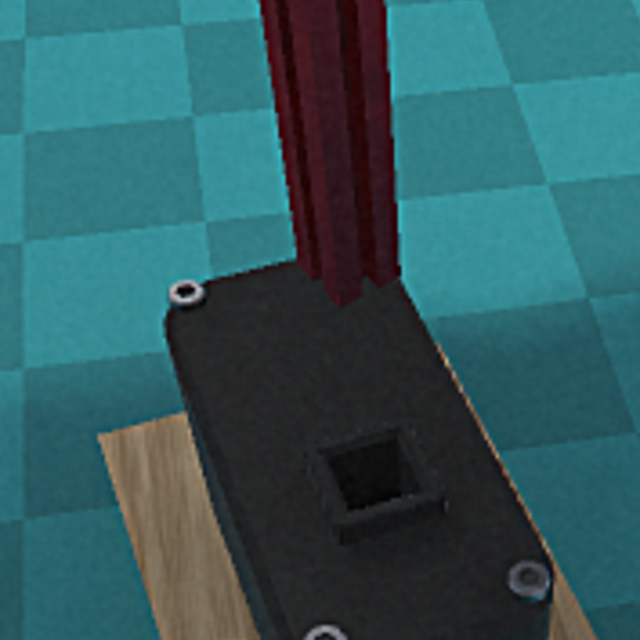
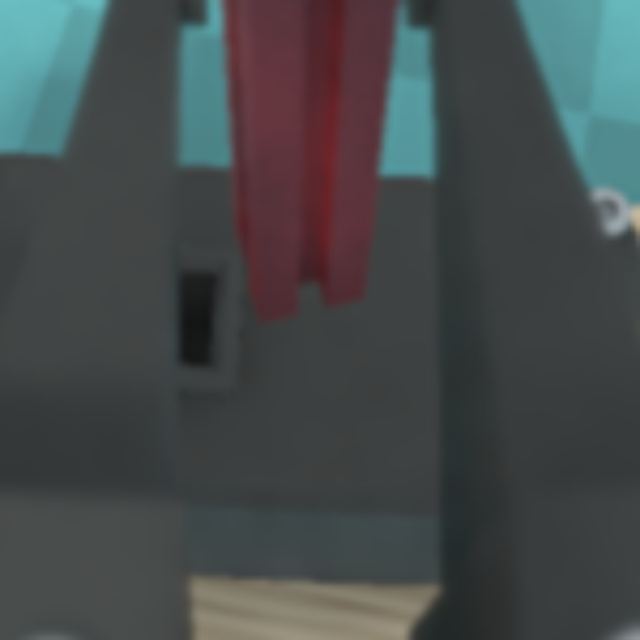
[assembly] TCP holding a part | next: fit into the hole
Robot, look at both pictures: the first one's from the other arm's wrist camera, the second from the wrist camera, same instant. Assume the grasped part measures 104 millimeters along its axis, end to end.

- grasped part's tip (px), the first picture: [349, 271]
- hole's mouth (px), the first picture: [373, 469]
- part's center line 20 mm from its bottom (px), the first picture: [336, 143]
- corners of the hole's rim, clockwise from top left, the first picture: [325, 453], [396, 432], [422, 486], [349, 508]
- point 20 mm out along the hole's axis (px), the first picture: [363, 368]
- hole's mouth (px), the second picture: [162, 312]
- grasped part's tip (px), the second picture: [298, 264]
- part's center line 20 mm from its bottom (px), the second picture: [301, 172]
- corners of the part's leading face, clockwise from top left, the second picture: [234, 228], [336, 205], [363, 299], [259, 323]
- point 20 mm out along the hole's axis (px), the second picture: [156, 243]
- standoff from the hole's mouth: 24.4 mm
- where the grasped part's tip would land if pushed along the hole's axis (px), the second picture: [287, 346]
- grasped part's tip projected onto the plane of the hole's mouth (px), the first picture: [362, 400]
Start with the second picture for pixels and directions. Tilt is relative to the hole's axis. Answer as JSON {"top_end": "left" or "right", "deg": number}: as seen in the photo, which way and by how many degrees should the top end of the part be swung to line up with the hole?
{"top_end": "right", "deg": 2.1}
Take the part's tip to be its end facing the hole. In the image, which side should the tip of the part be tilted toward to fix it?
Left
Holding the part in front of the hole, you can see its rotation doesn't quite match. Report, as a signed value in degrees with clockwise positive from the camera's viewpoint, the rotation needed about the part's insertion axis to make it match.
+16.4 degrees
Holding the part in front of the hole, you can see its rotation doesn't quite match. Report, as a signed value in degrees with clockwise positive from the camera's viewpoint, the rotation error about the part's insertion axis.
-16.4 degrees
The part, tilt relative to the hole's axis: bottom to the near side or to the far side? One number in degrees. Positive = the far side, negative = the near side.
-0.8
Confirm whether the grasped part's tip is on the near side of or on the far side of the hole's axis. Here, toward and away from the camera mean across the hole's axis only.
near side
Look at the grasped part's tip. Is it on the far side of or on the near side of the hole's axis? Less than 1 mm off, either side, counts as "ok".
near side
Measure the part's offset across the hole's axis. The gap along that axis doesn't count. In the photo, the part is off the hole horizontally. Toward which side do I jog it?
The left side
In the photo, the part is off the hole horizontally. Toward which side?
The right side
